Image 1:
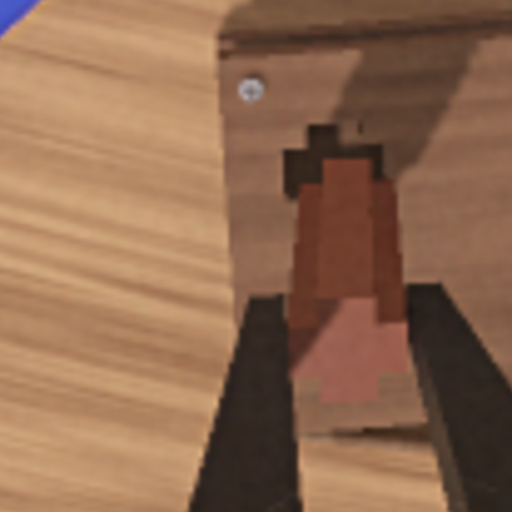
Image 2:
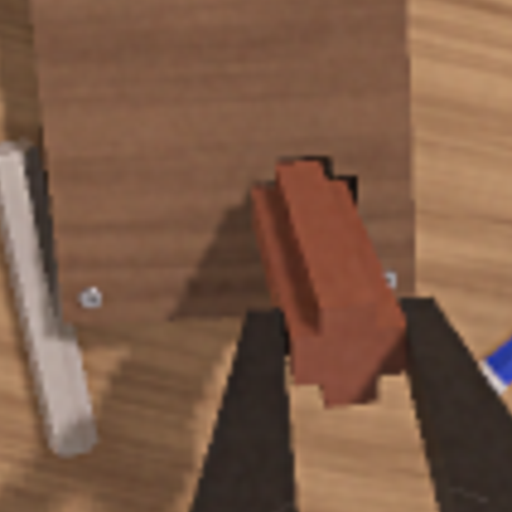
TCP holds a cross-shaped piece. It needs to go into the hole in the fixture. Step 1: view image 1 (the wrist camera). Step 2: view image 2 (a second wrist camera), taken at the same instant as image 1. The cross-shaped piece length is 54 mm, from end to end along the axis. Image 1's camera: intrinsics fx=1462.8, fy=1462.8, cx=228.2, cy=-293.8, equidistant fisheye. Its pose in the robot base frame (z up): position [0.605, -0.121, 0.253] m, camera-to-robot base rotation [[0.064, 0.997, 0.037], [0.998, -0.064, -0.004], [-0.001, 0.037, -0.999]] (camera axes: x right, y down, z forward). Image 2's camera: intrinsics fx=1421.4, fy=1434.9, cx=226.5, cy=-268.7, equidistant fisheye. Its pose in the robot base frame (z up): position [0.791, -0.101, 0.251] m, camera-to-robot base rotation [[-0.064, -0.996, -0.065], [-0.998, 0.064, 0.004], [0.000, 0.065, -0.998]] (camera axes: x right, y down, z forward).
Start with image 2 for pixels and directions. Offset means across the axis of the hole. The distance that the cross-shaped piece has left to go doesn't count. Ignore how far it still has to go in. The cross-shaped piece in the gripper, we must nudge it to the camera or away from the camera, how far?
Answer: Away from the camera, 3.1 mm.
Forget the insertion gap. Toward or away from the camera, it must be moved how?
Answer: Away from the camera
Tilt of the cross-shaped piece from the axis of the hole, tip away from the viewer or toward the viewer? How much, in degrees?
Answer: Toward, 0.7°
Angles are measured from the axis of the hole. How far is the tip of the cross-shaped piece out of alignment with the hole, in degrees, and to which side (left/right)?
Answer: 4.5 degrees, left
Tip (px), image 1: (348, 202)
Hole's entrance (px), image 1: (335, 172)
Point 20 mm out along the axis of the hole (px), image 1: (343, 215)
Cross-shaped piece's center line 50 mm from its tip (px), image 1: (347, 336)
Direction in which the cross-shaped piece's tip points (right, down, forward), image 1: [0.08, -0.04, 1.00]
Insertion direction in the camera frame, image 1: [0.00, -0.04, 1.00]
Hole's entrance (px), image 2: (307, 203)
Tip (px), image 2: (299, 204)
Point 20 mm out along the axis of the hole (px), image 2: (313, 250)
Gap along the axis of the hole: 7.2 mm
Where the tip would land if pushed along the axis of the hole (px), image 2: (297, 188)
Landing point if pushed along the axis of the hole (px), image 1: (345, 187)
